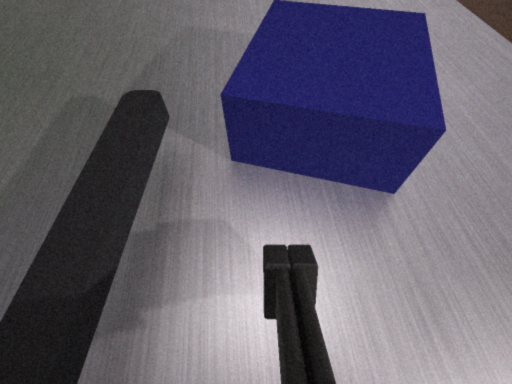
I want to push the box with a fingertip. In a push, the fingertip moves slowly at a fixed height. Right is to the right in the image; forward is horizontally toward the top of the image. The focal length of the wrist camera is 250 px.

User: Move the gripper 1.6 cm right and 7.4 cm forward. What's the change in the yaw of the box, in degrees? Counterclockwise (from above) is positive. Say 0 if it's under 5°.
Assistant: 0

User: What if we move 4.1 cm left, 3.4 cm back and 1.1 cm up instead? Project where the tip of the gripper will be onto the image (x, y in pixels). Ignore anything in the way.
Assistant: [165, 370]

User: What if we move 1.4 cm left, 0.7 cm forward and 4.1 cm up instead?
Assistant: [248, 207]

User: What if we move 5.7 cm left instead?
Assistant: [150, 270]

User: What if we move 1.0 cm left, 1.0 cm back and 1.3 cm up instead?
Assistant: [262, 289]
